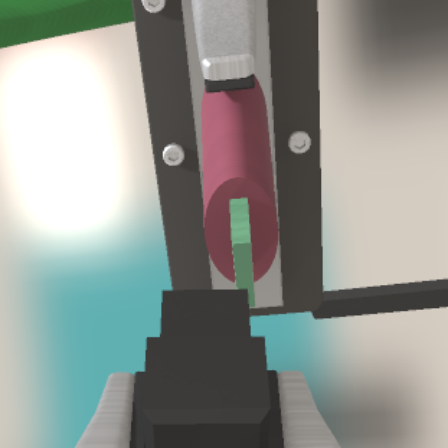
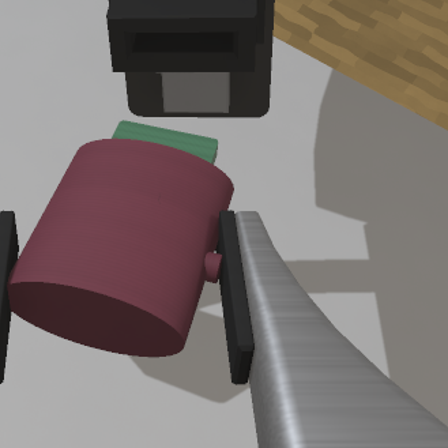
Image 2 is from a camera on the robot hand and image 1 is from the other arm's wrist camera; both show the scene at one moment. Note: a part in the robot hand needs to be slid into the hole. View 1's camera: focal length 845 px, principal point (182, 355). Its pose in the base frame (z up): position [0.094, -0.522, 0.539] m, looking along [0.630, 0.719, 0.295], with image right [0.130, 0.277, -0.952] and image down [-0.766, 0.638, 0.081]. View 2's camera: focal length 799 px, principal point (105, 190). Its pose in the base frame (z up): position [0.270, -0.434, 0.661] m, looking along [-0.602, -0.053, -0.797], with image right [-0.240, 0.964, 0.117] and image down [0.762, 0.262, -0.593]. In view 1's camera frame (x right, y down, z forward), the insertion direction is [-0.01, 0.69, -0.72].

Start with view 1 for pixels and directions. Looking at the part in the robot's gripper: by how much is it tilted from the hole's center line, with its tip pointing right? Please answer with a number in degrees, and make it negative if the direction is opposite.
0

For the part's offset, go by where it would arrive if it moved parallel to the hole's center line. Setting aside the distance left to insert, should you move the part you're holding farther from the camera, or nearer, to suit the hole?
Farther

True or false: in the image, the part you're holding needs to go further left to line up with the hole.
True

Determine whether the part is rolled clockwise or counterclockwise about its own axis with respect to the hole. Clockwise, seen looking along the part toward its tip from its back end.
Clockwise

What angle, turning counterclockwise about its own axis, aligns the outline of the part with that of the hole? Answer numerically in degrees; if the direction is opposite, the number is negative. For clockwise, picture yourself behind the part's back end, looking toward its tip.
5

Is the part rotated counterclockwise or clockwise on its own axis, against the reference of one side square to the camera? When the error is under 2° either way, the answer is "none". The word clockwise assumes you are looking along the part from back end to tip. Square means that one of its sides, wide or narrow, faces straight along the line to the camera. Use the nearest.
none

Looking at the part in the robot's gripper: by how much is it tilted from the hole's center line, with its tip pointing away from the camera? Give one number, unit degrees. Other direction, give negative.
10

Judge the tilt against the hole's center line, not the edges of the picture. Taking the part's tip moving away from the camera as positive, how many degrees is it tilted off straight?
10°

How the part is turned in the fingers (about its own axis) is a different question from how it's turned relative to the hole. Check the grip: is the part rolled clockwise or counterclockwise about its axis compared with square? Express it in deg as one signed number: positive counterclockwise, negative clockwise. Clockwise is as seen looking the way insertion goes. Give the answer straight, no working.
0
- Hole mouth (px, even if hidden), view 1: (205, 354)
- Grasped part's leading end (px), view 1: (244, 276)
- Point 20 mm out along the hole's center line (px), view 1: (204, 266)
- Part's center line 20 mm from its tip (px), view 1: (238, 186)
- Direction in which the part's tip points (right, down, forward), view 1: [0.00, 0.81, -0.58]
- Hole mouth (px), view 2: (181, 45)
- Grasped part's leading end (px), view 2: (169, 135)
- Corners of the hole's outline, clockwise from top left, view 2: (129, 35), (233, 34), (233, 55), (131, 55)
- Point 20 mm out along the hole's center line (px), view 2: (170, 120)
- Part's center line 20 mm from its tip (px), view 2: (130, 224)
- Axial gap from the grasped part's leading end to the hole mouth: 16 mm
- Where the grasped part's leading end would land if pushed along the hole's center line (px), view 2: (177, 75)
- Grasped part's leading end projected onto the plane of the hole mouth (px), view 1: (248, 349)
